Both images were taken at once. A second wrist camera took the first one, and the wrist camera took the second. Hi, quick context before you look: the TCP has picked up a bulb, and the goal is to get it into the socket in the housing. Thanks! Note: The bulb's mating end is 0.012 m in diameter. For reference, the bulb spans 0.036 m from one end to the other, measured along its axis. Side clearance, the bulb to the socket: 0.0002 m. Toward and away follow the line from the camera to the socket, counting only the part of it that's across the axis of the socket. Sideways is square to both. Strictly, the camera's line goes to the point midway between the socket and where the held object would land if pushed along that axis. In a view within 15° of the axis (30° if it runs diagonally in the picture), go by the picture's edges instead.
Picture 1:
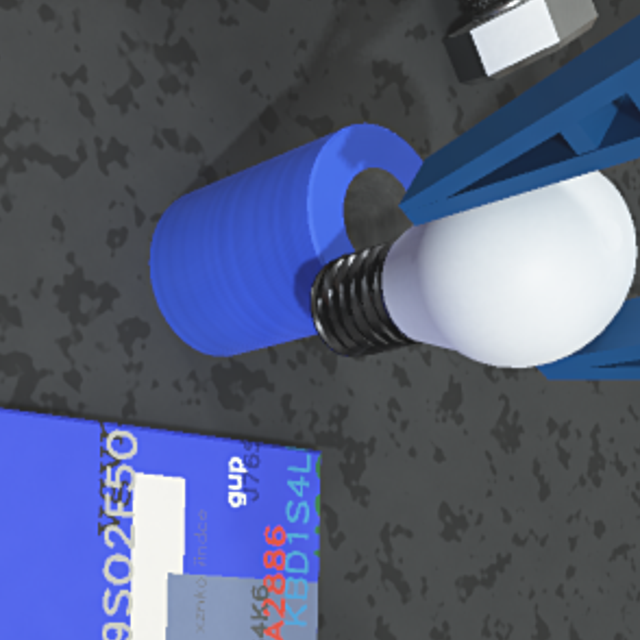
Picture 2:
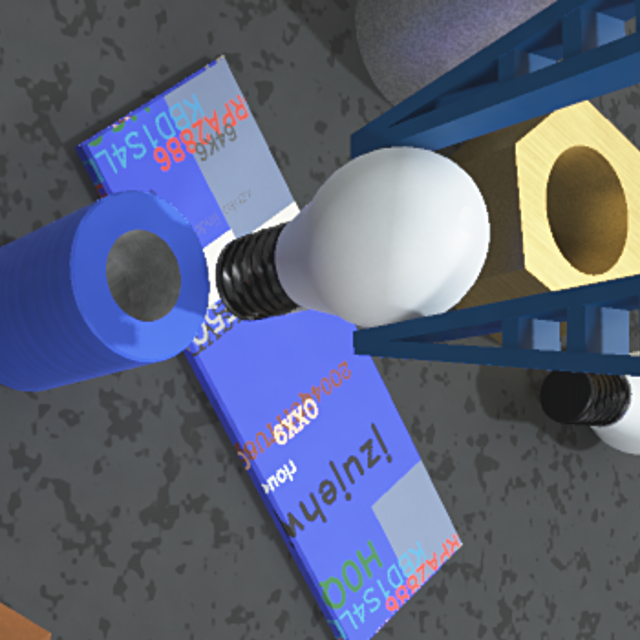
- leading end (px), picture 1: (345,308)
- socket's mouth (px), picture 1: (380,218)
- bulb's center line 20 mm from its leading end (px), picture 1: (479,271)
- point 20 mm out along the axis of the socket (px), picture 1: (516,173)
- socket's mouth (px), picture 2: (144,275)
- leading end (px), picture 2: (245,280)
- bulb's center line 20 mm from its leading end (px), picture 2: (357,249)
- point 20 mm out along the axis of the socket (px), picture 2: (244,239)
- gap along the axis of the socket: 2.8 mm
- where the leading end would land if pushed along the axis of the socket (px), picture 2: (231,284)
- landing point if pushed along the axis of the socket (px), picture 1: (328,312)
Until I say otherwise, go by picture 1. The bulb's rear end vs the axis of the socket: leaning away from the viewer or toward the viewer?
toward
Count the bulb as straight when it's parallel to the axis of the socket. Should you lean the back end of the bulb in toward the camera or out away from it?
away
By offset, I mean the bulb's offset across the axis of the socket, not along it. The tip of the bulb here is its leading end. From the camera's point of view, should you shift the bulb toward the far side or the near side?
The far side
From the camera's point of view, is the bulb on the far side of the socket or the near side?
The near side
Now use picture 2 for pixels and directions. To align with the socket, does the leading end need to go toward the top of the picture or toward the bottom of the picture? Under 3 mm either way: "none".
up
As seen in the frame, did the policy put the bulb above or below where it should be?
Below
